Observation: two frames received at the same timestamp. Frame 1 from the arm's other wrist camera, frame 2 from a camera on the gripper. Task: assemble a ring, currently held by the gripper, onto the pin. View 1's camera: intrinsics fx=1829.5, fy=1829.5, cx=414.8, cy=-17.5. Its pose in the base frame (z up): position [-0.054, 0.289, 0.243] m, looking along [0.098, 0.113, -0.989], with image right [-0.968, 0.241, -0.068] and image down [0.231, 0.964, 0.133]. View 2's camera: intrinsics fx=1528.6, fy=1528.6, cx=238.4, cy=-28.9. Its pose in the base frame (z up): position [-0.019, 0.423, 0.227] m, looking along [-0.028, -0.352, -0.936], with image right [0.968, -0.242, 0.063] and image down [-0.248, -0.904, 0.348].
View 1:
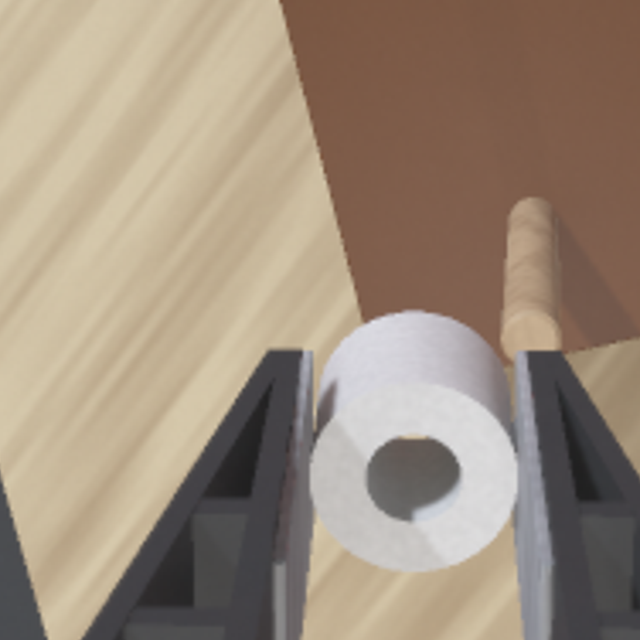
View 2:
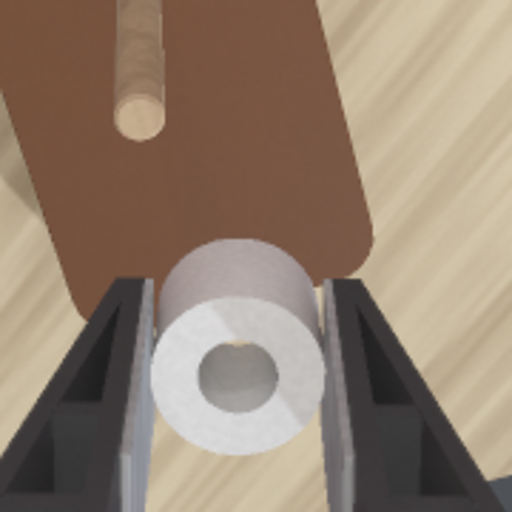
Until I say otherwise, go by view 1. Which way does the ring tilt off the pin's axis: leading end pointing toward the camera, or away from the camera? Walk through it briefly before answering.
If it were straight, the ring would be seen about 21° from end-on
It's seen about 27° from end-on
Its back end leans 27 - 21 = 6° away from the camera, so its leading end points toward the camera
Answer: Toward
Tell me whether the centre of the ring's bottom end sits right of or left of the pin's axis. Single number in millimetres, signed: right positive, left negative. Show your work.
Leading end at x=414, y=399, pin at x=531, y=341
Gap along the axis ≈ 32.2 mm
Pushed straight on, it lands at x=436, y=284
Its miss has a component of 100.3 px left
Scale that way ≈ 10.0 px/mm
Offset = 100.3 / 10.0 = 10.0 mm
Answer: -10.0
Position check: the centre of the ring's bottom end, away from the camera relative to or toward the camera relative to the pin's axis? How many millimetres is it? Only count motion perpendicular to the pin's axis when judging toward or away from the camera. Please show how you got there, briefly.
View 1: leading end at x=414, y=399, pin at x=531, y=341
View 2: leading end at x=238, y=311, pin at x=139, y=119
Let g be the gap along the axis, d the offset away from view 1's camera, and s the offset to the right in view 1
s ≈ -10.0 mm
In view 1 it looks 5.0 mm out along the axis: 0.32 g + 0.94 d + 0.08 s = 5.0
In view 2 it looks 19.0 mm out along the axis: 0.44 g - 0.9 d - 0.06 s = 19.0
Solving: g = 32.1 mm, d = -4.8 mm
Answer: 4.8 mm toward
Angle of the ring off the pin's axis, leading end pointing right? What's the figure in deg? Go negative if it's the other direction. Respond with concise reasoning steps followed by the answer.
Leading end at x=414, y=399
10 mm back along its center line: x=413, y=459
If it were straight, that would be at x=405, y=445
The difference has a component of 9.6 px right
At about 12.92 px/mm, that's 9.6 / 12.92 = 0.7 mm
Its back end leans asin(0.7 / 10) = 4° that way, so its leading end points left
Answer: -4
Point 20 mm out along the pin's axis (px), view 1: x=530, y=414
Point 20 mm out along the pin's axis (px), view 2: x=139, y=202
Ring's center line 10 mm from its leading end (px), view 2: x=237, y=360
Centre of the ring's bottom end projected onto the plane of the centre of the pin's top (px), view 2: x=221, y=160
